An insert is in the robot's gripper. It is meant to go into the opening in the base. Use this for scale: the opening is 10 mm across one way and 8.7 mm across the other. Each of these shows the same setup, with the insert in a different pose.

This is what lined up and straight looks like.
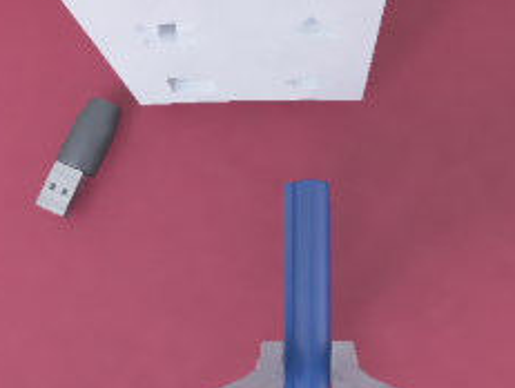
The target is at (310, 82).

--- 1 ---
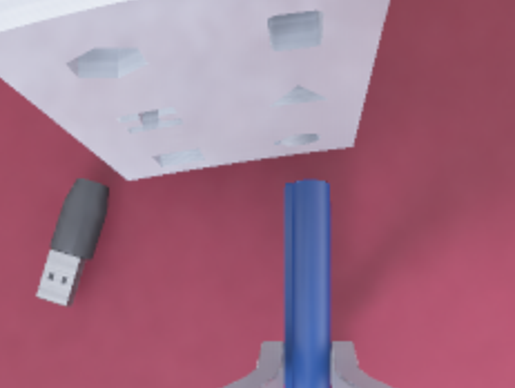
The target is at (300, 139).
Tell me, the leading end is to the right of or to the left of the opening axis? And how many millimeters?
Right, 0.9 mm
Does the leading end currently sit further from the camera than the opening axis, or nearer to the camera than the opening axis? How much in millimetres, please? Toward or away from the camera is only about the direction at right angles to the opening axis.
Further, 1.8 mm
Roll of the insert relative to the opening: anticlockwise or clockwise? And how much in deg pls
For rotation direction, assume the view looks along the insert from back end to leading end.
0°

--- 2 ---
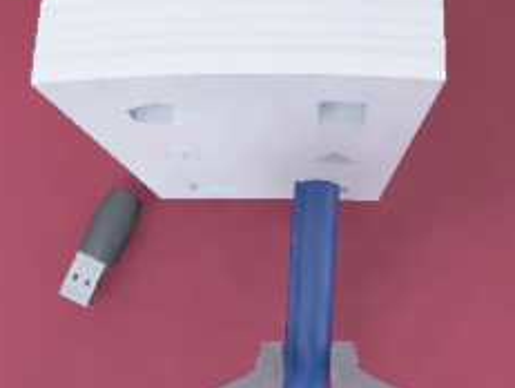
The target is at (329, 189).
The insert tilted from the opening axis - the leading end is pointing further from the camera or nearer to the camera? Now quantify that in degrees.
0°
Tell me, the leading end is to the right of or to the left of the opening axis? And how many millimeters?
Left, 2.0 mm
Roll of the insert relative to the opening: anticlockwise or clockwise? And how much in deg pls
Clockwise, 11°

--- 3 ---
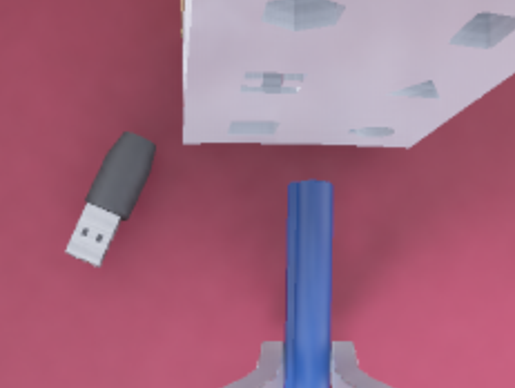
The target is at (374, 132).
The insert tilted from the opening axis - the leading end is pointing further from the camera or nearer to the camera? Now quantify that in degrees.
Further, 2°
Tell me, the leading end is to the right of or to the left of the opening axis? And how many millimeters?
Left, 13.4 mm
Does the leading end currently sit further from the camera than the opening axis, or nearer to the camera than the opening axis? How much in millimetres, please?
Further, 0.9 mm
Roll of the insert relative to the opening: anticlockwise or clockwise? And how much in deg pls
Clockwise, 3°

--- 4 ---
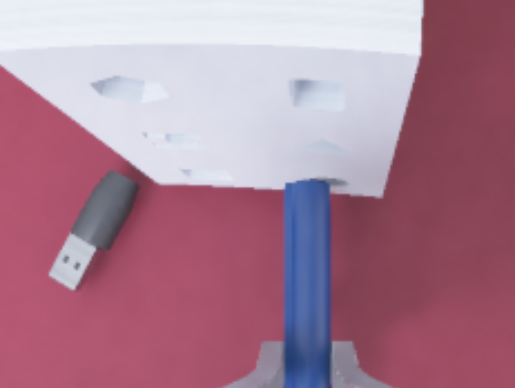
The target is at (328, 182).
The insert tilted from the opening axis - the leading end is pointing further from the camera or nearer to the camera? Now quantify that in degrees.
0°
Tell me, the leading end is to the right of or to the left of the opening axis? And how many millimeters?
Left, 3.7 mm
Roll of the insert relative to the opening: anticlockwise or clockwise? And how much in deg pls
Clockwise, 3°

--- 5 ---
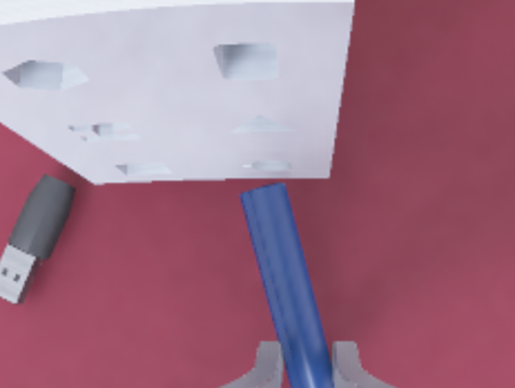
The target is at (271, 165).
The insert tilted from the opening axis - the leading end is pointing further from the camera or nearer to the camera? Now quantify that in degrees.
Nearer, 6°
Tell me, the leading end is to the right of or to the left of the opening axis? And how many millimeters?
Left, 1.1 mm
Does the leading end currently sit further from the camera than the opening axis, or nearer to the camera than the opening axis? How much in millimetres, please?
Further, 4.7 mm
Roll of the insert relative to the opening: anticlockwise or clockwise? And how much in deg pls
Clockwise, 17°

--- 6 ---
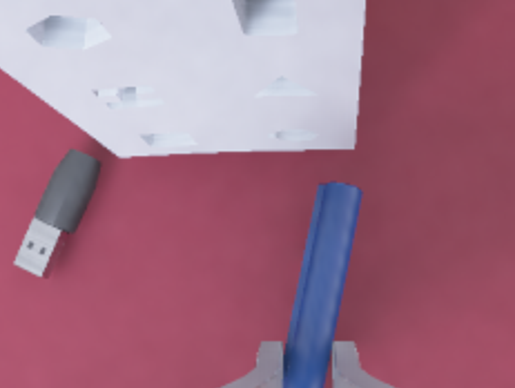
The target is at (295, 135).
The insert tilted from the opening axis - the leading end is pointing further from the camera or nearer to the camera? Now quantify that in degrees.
Further, 2°
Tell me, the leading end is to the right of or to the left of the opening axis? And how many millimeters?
Right, 10.0 mm
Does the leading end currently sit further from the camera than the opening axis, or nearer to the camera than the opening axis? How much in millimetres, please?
Further, 10.6 mm
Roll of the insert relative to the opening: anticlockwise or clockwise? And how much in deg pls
Anticlockwise, 16°

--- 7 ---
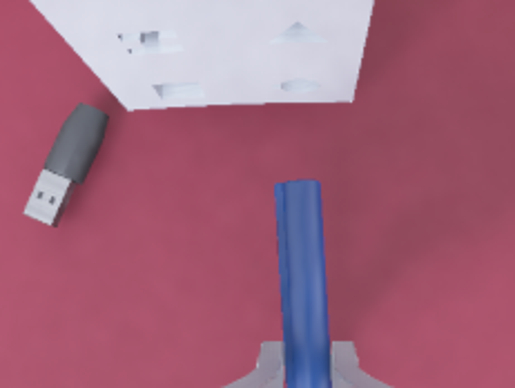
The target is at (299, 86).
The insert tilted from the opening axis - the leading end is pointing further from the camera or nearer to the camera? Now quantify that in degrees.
Nearer, 3°
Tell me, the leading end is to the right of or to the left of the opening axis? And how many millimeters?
Left, 0.1 mm
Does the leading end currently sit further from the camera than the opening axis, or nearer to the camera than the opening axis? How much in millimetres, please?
0.0 mm
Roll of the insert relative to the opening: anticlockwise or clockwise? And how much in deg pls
Clockwise, 7°
